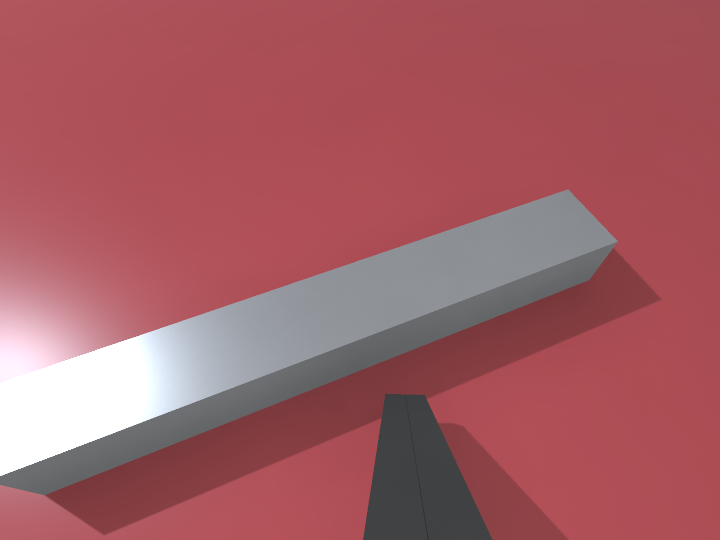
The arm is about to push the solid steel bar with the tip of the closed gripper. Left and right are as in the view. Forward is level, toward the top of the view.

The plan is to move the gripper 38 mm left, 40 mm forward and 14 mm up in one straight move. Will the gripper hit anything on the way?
Yes.

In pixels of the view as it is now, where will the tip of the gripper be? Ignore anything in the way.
(295, 290)
